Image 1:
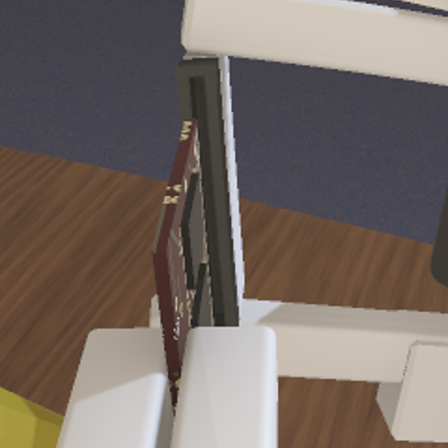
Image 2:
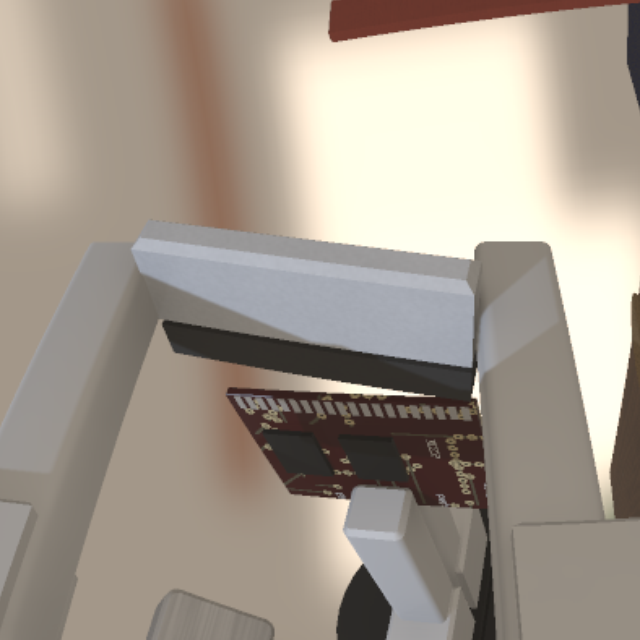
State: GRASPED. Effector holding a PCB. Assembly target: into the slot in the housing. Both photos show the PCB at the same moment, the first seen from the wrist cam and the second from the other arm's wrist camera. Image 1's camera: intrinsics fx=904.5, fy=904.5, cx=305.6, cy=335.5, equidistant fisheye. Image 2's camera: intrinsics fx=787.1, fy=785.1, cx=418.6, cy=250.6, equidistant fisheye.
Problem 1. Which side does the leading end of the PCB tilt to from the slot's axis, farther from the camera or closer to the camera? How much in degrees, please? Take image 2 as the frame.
4 degrees farther
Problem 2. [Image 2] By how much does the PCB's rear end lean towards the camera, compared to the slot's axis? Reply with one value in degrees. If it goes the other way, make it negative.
4
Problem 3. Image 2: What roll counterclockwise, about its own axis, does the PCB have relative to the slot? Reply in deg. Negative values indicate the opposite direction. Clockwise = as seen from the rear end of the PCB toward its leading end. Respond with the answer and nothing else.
-2
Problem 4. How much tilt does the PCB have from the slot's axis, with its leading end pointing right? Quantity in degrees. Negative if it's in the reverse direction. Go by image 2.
-8
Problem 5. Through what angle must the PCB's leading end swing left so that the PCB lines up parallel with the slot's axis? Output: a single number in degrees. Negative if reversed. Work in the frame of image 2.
-8
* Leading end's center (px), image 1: [201, 246]
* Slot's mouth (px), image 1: [207, 209]
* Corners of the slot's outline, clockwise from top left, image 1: [189, 78], [203, 77], [225, 328], [212, 329]
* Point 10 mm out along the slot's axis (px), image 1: [200, 232]
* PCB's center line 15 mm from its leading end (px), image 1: [192, 304]
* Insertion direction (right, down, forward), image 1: [0.00, -0.47, 0.89]
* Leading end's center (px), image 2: [344, 396]
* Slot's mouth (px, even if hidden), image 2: [319, 361]
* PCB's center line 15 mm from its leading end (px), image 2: [367, 446]
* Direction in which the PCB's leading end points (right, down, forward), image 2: [-0.19, -0.71, -0.68]
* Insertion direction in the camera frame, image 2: [-0.03, -0.70, -0.72]
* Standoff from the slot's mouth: 8.9 mm
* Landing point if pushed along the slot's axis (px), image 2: [337, 363]
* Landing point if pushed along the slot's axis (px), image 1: [207, 225]
